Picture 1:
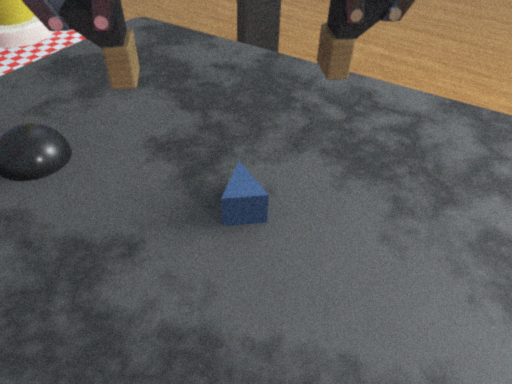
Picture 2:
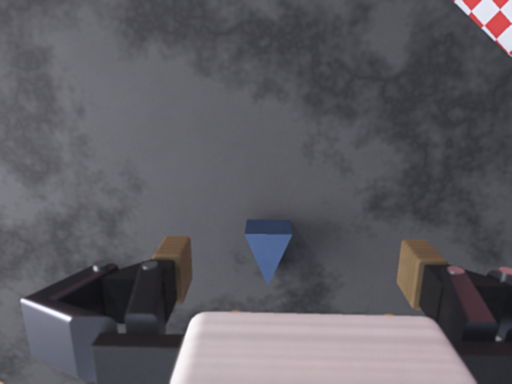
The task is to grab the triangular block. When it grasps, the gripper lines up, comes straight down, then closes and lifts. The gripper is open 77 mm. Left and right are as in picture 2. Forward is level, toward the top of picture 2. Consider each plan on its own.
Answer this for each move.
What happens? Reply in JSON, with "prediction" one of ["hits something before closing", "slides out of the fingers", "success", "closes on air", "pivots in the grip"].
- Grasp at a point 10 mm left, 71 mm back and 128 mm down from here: {"prediction": "success"}
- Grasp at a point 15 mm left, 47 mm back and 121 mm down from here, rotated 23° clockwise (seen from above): {"prediction": "success"}
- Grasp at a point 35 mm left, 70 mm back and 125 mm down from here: {"prediction": "success"}
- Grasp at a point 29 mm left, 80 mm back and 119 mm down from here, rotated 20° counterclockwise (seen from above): {"prediction": "slides out of the fingers"}
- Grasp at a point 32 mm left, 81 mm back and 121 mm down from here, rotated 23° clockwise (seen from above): {"prediction": "closes on air"}
